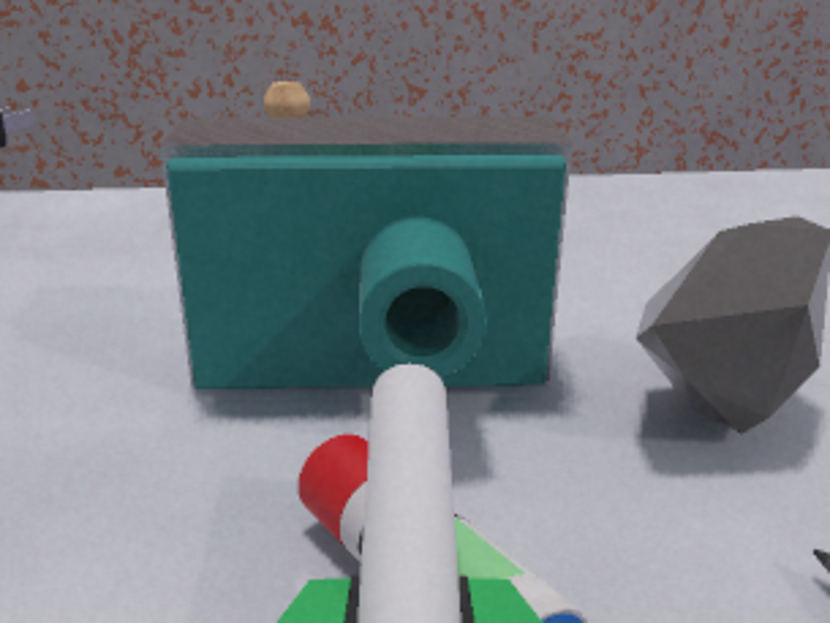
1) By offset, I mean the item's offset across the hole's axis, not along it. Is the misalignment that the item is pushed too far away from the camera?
Yes

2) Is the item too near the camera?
No

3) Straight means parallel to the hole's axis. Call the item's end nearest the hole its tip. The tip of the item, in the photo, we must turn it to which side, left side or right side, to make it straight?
left

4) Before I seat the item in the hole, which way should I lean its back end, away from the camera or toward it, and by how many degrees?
Toward the camera, by 3 degrees.

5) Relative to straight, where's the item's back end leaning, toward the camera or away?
It's leaning away from the camera.

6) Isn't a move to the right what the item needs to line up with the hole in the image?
Yes

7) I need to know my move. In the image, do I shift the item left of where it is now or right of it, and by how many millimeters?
Right of it, 3.2 mm
